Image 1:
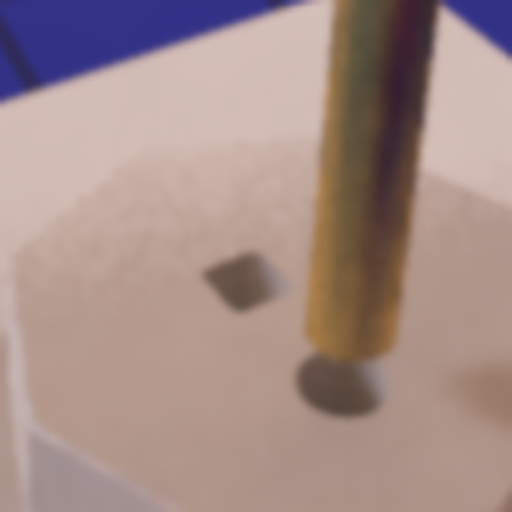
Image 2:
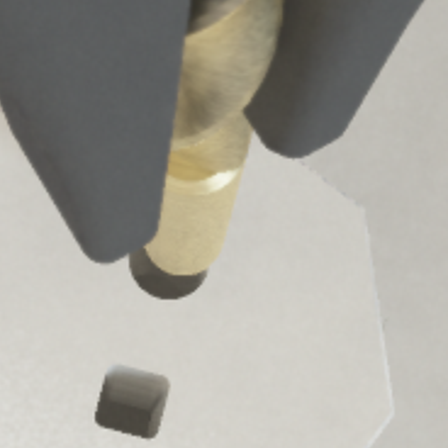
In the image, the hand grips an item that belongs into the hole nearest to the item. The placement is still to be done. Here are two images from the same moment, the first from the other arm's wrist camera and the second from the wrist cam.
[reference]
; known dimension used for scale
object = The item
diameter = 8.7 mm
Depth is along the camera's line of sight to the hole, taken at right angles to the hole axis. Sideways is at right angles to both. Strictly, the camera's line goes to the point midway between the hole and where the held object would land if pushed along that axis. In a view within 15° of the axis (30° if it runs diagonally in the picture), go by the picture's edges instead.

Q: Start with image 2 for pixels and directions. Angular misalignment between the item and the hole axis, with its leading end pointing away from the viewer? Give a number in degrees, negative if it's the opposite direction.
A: 8
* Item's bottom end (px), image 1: (349, 340)
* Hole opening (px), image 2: (169, 259)
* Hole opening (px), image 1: (342, 382)
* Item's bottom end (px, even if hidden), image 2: (184, 236)
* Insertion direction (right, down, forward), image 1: [-0.02, 0.72, 0.69]
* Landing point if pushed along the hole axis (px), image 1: (341, 390)
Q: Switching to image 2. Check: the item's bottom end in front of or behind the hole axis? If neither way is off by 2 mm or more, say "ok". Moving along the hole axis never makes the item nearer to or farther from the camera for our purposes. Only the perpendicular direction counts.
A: ok
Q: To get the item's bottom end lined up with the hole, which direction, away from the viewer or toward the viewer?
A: Toward
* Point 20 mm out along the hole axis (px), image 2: (191, 201)
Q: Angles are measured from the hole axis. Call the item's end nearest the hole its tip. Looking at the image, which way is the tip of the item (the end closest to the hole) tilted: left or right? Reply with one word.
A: right
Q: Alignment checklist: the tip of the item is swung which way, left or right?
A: right
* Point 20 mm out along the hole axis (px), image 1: (367, 227)
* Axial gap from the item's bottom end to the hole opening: 0.68 cm
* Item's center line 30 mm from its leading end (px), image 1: (381, 51)
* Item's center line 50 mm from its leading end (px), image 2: (196, 102)
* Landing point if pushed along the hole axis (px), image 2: (176, 254)
